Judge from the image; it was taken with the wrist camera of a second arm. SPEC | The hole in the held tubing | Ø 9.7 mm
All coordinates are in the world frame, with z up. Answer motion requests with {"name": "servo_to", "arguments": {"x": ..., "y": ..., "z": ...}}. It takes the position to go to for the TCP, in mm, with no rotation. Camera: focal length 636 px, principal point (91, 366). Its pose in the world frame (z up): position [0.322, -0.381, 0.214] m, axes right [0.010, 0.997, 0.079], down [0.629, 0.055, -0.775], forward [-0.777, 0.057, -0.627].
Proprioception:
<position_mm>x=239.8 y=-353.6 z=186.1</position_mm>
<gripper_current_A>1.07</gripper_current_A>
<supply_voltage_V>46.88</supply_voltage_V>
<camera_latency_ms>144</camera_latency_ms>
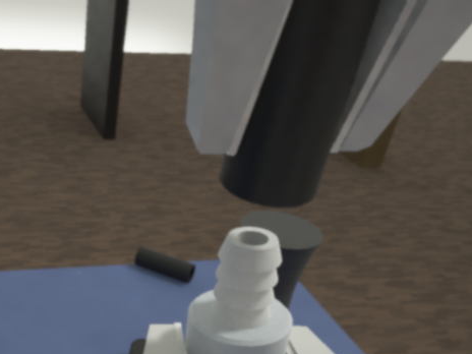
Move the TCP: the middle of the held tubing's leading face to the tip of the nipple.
{"name": "servo_to", "arguments": {"x": 238.5, "y": -353.2, "z": 177.5}}
